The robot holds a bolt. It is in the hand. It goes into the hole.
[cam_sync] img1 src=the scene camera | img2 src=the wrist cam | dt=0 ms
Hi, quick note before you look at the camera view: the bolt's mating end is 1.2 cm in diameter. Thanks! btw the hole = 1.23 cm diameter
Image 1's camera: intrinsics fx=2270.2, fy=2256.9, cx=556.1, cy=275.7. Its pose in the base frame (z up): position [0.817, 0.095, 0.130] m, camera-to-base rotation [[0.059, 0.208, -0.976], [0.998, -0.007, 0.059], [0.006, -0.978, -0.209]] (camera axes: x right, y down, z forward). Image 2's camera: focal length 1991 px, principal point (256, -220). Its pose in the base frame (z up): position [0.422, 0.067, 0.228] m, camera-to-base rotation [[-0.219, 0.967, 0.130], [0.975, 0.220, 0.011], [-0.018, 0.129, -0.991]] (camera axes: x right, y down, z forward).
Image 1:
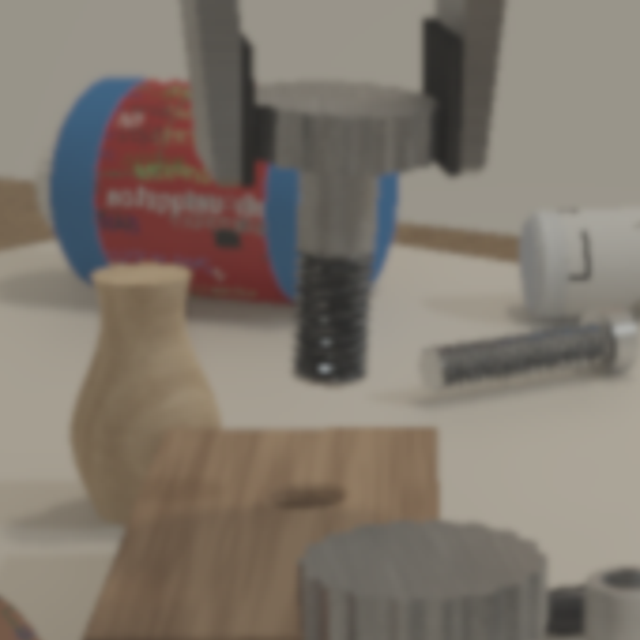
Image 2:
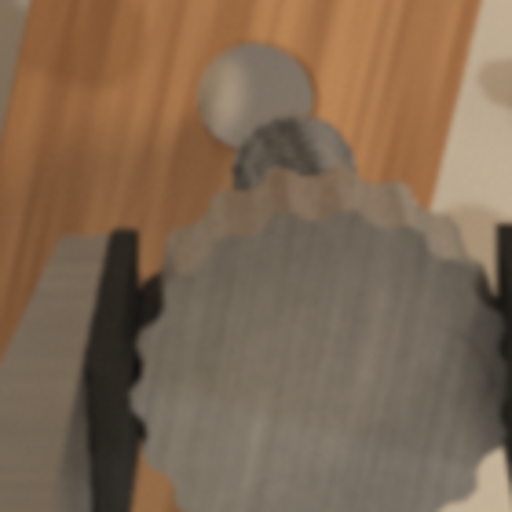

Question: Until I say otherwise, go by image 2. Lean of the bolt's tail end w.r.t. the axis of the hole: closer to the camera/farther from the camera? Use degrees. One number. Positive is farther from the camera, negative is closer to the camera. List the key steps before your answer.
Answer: Leading end at (293, 168)
30 mm back along its center line: (312, 310)
If it were straight, that would be at (293, 287)
The difference has a component of 22.9 px farther from the camera
At about 11.82 px/mm, that's 22.9 / 11.82 = 1.9 mm
Its tail end leans asin(1.9 / 30) = 4° that way, so its leading end points closer to the camera
Final answer: 4
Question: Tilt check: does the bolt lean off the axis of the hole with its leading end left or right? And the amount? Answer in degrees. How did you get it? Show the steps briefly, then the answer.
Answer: Leading end at (293, 168)
30 mm back along its center line: (312, 310)
If it were straight, that would be at (293, 287)
The difference has a component of 19.5 px right
At about 12.34 px/mm, that's 19.5 / 12.34 = 1.6 mm
Its tail end leans asin(1.6 / 30) = 3° that way, so its leading end points left
Final answer: Left, 3°
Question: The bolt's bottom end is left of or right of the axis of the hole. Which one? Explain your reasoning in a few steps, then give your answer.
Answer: Leading end at (293, 168), hole at (254, 102)
Gap along the axis ≈ 18.9 mm
Pushed straight in, it lands at (293, 110)
Its miss has a component of 38.7 px right
Scale that way ≈ 9.5 px/mm
Offset = 38.7 / 9.5 = 4.1 mm
Final answer: Right
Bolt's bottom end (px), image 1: (329, 375)
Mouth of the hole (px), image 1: (304, 495)
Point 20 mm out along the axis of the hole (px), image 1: (301, 369)
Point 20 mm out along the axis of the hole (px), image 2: (250, 163)
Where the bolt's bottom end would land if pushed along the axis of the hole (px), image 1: (331, 494)
